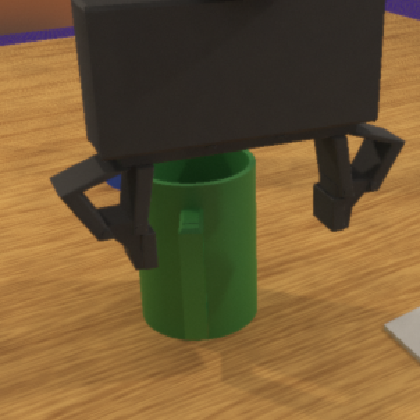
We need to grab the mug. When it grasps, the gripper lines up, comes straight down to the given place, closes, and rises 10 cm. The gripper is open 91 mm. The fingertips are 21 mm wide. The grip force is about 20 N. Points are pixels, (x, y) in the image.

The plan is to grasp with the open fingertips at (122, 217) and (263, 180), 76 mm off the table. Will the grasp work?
Yes
